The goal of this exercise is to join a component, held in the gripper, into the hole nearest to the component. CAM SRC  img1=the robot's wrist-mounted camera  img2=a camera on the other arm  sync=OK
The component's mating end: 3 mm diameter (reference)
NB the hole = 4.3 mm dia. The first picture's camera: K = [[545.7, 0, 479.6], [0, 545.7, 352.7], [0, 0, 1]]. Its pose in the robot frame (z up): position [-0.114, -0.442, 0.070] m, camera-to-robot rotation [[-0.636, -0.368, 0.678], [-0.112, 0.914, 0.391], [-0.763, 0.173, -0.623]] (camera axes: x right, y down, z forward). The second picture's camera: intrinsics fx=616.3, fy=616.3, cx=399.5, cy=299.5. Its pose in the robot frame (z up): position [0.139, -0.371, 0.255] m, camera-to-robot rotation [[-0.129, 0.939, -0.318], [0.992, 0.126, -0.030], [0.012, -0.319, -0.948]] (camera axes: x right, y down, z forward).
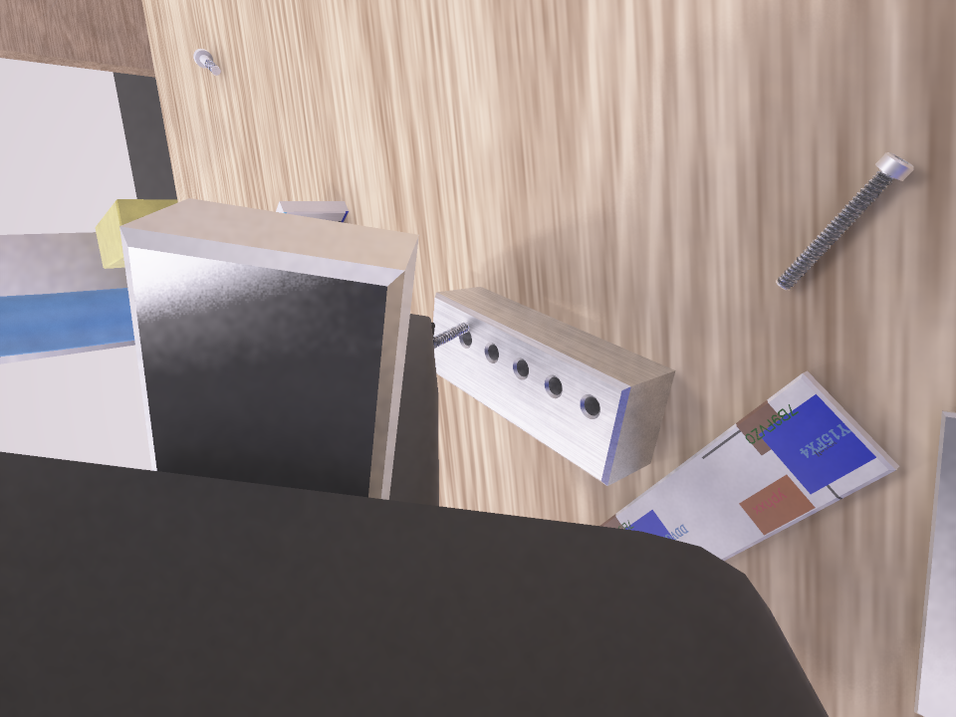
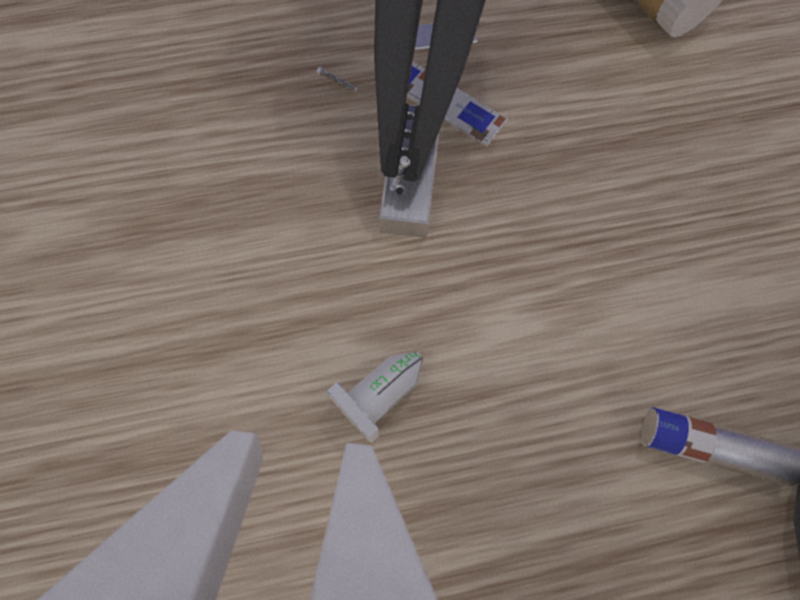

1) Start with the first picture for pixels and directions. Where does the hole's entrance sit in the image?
(465, 338)
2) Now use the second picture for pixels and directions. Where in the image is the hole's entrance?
(399, 190)
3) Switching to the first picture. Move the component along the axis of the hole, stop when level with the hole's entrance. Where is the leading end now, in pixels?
(467, 326)
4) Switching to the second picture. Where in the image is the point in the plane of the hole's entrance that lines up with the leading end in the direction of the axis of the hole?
(392, 188)
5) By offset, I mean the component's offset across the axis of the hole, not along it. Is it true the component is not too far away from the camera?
No
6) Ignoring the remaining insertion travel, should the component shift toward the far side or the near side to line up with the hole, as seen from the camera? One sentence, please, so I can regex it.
It should shift toward the near side.
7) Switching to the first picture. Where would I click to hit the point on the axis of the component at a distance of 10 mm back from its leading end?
(437, 341)
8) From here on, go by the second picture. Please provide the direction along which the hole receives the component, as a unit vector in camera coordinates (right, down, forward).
[-0.01, 0.32, 0.95]
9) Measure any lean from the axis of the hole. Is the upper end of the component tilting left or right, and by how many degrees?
Right, 14 degrees
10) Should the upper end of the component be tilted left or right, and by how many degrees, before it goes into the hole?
Left, 14 degrees
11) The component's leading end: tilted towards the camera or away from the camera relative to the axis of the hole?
towards
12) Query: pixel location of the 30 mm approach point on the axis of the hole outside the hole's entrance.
(400, 157)
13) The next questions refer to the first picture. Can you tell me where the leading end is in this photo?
(466, 326)
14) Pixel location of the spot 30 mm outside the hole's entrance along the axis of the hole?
(366, 358)
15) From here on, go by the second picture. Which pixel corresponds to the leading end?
(392, 188)
